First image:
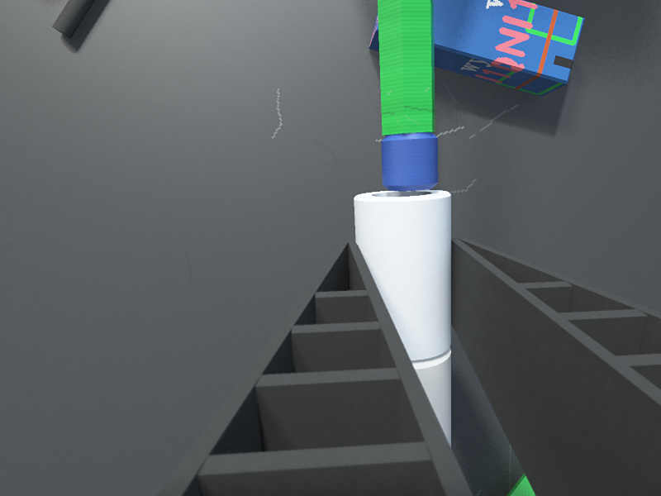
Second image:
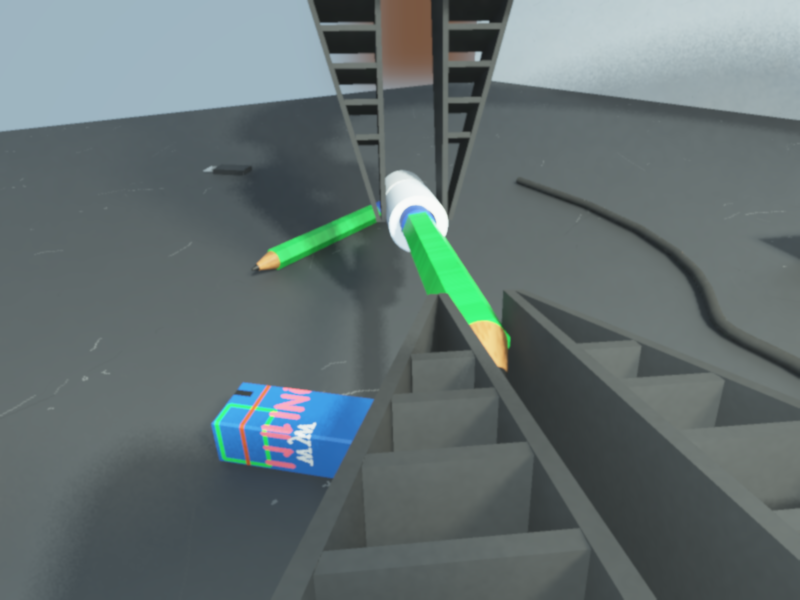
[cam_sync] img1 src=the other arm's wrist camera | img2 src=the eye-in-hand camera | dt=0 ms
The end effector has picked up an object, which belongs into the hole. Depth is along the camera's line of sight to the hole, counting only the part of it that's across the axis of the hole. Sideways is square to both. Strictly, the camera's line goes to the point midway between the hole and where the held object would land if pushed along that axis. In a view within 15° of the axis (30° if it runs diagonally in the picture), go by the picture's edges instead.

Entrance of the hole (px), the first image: [401, 194]
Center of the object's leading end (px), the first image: [410, 189]
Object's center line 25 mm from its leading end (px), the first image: [406, 34]
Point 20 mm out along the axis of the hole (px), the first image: [398, 74]
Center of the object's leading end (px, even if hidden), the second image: [415, 219]
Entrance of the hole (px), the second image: [418, 225]
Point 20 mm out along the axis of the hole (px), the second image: [428, 244]
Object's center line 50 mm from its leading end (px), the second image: [445, 277]
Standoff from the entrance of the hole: 0.9 mm
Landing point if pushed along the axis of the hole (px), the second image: [414, 219]
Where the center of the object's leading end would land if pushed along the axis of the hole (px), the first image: [410, 194]

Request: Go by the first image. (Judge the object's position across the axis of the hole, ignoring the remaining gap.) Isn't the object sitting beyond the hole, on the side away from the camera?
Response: No

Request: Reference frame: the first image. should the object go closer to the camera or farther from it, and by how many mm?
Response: farther from the camera, 1.6 mm

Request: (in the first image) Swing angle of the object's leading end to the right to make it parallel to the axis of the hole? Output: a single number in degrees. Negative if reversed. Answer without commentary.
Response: 0

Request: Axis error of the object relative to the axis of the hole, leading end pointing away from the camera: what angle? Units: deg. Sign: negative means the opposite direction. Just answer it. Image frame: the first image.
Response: 0

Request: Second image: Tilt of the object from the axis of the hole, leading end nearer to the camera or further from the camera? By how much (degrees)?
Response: 0°
